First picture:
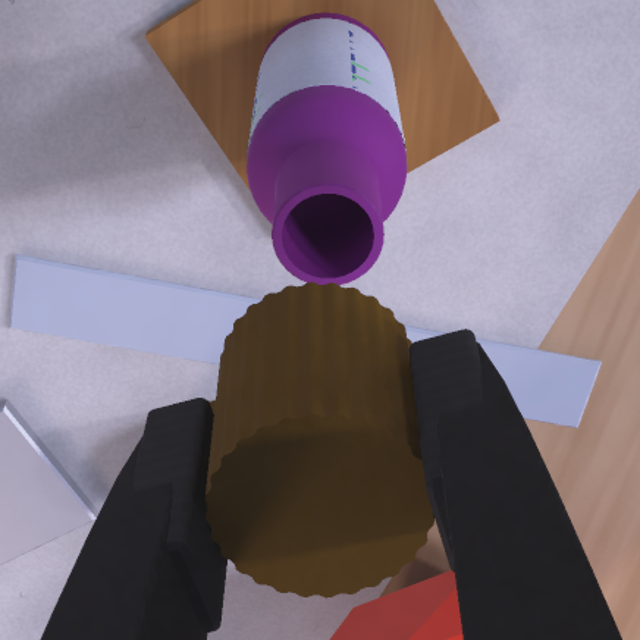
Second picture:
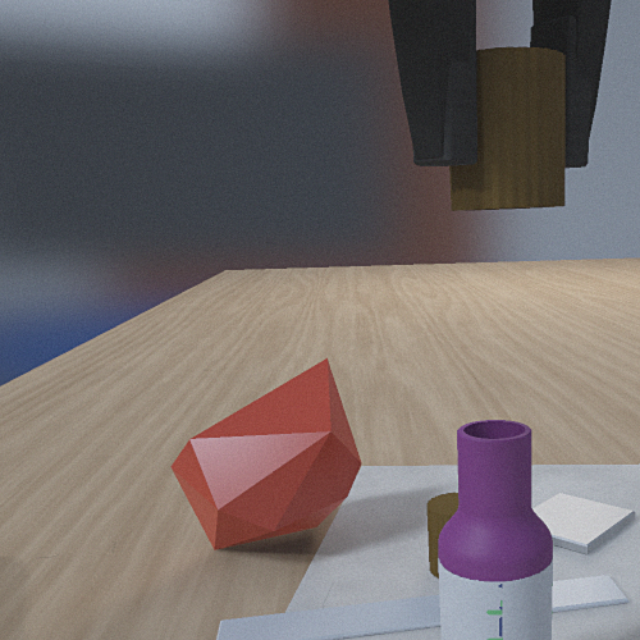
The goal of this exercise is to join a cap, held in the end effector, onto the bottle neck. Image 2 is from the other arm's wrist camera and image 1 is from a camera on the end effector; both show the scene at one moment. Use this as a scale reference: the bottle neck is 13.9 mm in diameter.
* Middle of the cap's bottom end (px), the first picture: [317, 368]
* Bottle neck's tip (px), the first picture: [327, 236]
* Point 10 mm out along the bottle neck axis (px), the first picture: [328, 272]
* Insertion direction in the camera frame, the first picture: [0.00, -0.50, 0.86]
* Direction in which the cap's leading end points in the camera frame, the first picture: [-0.01, -0.53, 0.85]
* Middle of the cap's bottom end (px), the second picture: [508, 208]
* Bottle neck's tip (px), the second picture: [494, 429]
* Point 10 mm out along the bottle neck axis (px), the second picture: [493, 376]
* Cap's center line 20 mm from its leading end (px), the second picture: [505, 73]
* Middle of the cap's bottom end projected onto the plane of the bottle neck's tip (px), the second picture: [508, 433]
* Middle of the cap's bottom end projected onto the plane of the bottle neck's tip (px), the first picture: [318, 210]
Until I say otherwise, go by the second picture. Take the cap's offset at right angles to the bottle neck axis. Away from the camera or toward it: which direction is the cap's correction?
Away from the camera.
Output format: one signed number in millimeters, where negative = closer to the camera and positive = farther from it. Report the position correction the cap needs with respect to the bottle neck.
3
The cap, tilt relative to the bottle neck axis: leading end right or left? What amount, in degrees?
Right, 1°
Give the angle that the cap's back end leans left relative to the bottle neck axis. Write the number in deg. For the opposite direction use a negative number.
1
